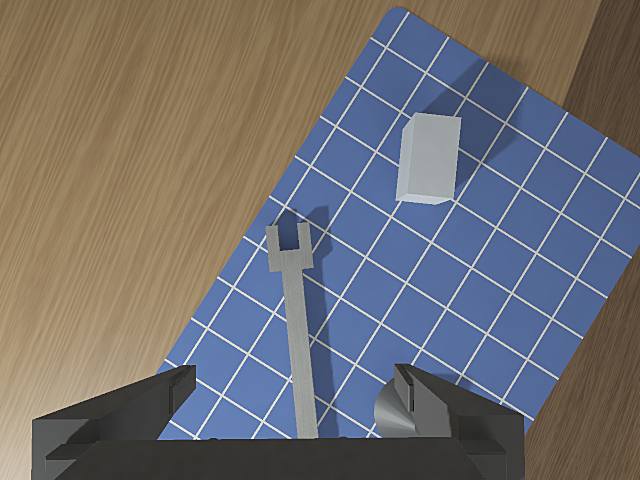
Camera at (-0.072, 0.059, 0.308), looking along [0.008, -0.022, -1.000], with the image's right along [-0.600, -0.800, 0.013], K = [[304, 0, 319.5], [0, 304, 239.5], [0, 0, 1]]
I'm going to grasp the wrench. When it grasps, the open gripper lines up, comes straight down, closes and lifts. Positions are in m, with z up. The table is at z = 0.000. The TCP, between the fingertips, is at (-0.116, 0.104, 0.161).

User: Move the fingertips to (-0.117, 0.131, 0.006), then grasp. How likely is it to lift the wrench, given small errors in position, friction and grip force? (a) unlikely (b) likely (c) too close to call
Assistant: b

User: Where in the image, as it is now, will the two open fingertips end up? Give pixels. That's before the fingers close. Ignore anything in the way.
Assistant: (236, 327) and (332, 327)
